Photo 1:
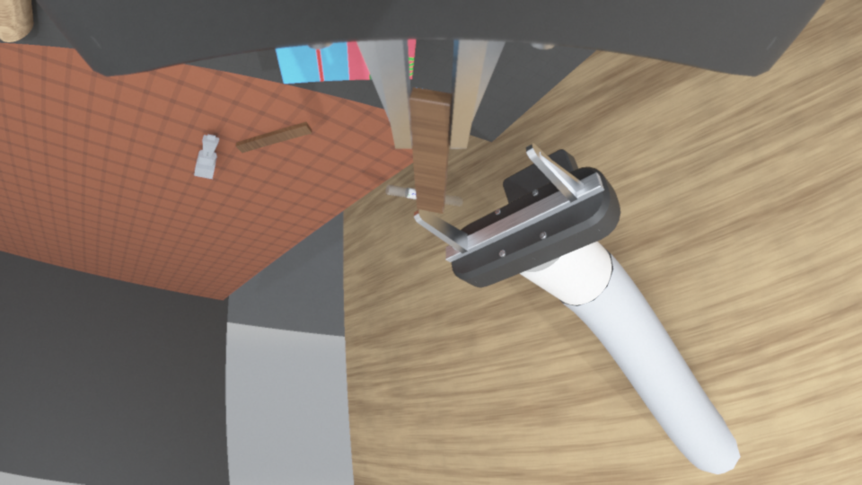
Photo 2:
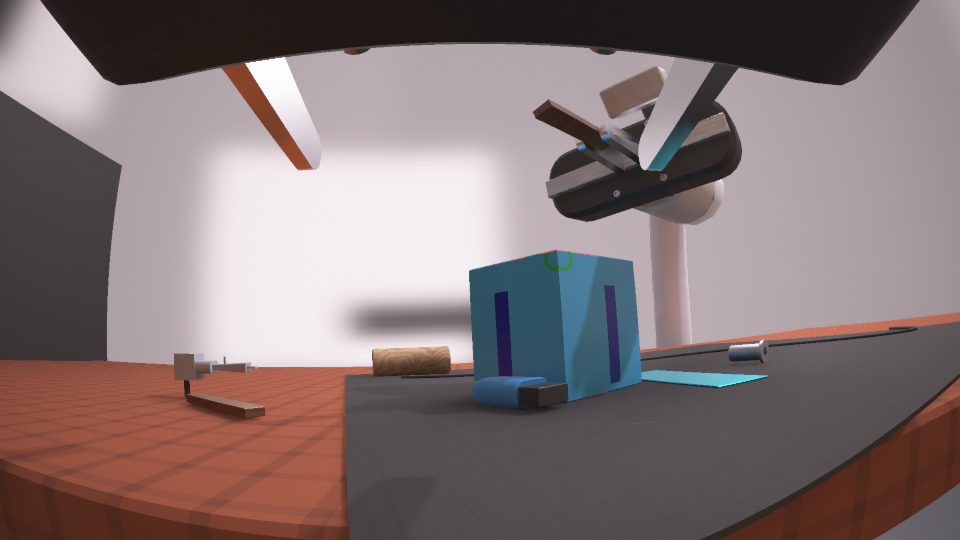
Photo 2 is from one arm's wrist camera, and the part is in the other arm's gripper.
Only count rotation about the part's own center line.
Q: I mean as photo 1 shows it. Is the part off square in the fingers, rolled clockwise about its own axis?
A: yes
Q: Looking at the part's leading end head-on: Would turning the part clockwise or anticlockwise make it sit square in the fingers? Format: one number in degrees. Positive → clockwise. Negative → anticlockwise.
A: 12
